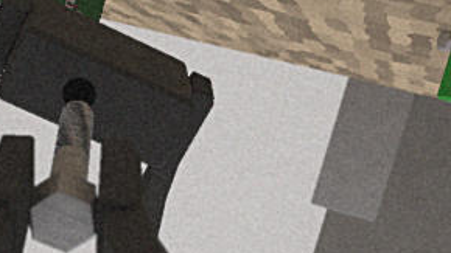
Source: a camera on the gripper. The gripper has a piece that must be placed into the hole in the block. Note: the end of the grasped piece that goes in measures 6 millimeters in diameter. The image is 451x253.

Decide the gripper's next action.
It's lined up and straight, so guide it straight in.
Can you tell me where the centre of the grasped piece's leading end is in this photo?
(77, 115)
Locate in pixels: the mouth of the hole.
(79, 94)
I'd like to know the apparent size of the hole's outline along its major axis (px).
34 px
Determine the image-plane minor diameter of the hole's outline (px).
32 px
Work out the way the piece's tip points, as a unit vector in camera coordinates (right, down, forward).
[0.02, -0.45, 0.89]
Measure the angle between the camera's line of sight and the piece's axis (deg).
21°
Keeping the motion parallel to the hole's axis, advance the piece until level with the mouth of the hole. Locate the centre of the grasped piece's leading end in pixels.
(80, 94)
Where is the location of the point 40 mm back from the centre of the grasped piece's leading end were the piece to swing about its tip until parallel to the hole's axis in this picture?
(63, 216)
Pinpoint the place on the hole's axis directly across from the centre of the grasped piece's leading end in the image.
(76, 115)
